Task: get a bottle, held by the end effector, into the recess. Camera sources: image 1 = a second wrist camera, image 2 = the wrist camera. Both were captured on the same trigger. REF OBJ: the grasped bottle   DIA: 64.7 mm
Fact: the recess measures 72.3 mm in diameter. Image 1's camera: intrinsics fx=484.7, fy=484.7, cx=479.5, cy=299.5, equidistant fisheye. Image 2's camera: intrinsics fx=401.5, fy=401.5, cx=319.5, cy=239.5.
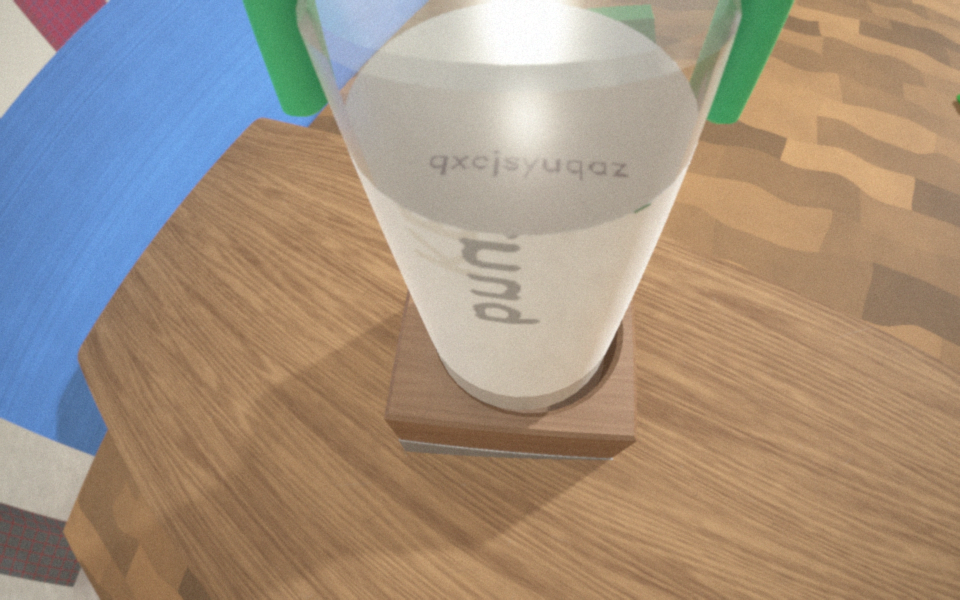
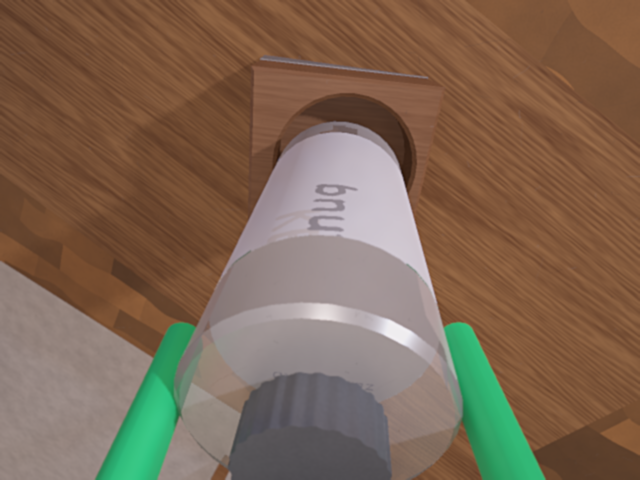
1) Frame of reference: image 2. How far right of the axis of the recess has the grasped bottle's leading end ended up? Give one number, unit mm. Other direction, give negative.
-5
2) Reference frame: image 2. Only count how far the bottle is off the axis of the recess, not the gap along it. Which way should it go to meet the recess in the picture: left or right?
Right
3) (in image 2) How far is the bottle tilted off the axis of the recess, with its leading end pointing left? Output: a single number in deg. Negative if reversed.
-5
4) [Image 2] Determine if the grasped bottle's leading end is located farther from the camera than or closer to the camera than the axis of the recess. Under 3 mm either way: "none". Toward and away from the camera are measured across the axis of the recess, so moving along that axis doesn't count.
farther
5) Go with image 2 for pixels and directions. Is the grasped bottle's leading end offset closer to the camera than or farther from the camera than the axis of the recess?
farther
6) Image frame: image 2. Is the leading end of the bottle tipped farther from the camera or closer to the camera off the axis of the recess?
closer
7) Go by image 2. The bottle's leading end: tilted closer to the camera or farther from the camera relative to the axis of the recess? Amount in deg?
closer, 2°
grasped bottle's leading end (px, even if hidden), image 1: (521, 326)
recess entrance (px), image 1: (529, 322)
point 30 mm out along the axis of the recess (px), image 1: (537, 284)
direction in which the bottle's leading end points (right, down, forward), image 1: [0.08, 0.43, 0.90]
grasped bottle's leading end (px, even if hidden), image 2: (337, 183)
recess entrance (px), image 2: (344, 168)
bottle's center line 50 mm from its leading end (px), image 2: (333, 230)
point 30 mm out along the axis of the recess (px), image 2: (347, 189)
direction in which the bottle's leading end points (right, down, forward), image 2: [0.08, -0.50, 0.86]
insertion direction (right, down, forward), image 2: [0.00, -0.47, 0.88]
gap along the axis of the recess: 8 mm
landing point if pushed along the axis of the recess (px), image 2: (336, 178)
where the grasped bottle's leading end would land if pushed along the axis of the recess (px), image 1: (520, 334)
